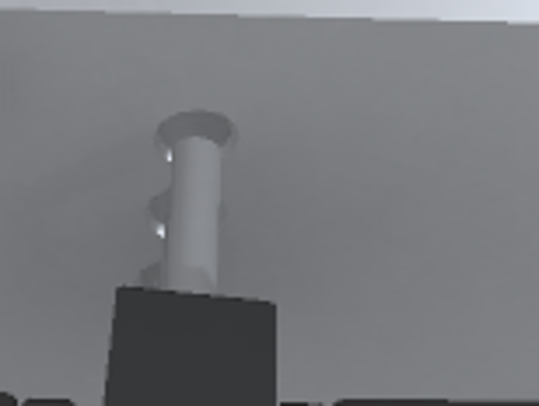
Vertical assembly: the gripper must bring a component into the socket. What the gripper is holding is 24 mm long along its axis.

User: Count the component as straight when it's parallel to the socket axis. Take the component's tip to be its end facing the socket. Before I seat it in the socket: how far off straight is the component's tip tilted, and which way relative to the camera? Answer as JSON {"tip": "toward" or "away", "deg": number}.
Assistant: {"tip": "toward", "deg": 3}
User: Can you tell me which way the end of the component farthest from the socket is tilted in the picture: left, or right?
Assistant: Left
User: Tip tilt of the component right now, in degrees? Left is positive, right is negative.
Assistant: -6°
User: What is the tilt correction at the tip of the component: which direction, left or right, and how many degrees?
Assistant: Left, 6°
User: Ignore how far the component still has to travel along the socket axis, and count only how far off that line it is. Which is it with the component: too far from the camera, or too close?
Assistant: Too close to the camera, 0.8 mm.
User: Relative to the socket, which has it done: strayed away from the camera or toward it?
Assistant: toward
